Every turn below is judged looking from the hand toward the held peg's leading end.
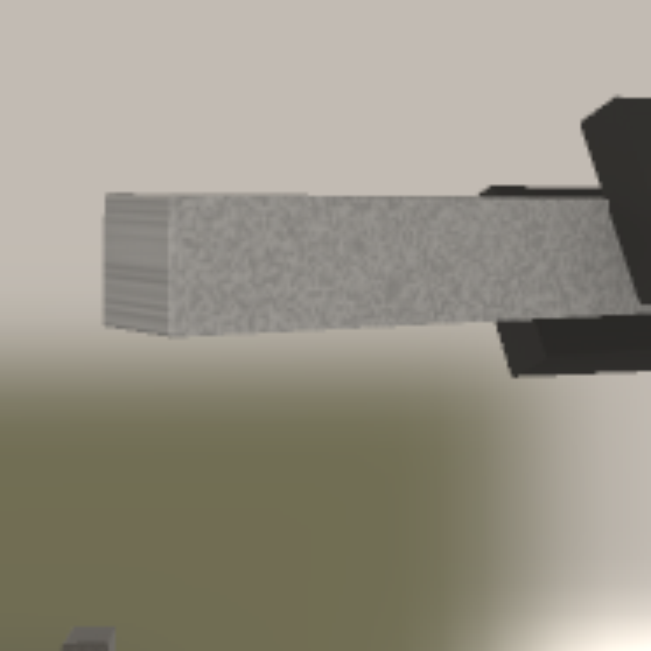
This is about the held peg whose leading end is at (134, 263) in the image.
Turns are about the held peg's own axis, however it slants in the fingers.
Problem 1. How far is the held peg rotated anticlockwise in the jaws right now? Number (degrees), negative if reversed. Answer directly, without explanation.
26.4
